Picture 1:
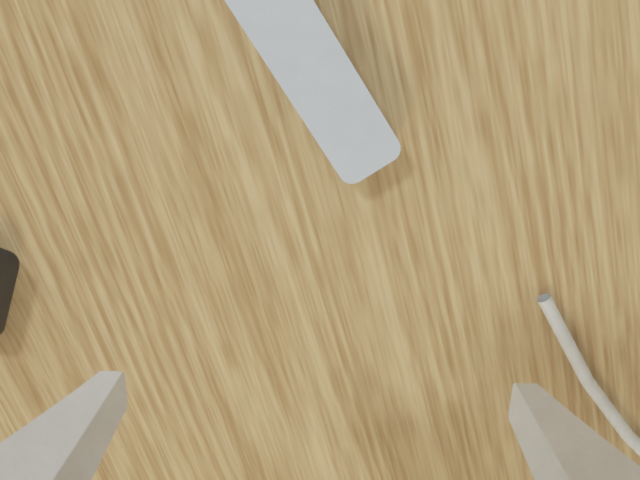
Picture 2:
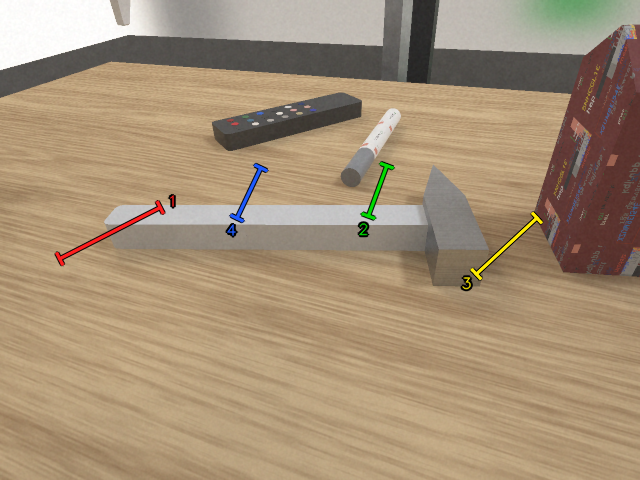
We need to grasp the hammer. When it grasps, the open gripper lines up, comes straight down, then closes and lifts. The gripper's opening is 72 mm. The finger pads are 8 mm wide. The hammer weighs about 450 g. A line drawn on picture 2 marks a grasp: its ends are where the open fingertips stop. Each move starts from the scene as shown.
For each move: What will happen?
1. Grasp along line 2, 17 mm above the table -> A finger hits the hammer on the way in.
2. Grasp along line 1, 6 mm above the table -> A finger catches its edge, and pushes it aside.
